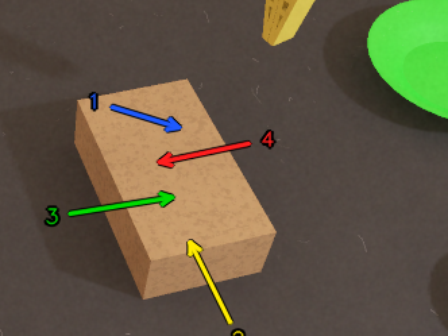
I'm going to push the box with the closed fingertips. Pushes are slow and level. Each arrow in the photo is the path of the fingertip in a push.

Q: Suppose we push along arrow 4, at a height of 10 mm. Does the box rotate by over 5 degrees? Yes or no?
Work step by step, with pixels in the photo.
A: The push goes from [248, 143] to [160, 162].
In the photo, it goes mostly left.
The center of mass is at [166, 183]. Projected to the push's height, it's at [164, 192].
The push's line passes above the center of mass.
Pushing left, above the center of mass, turns it counterclockwise.
Answer: Yes
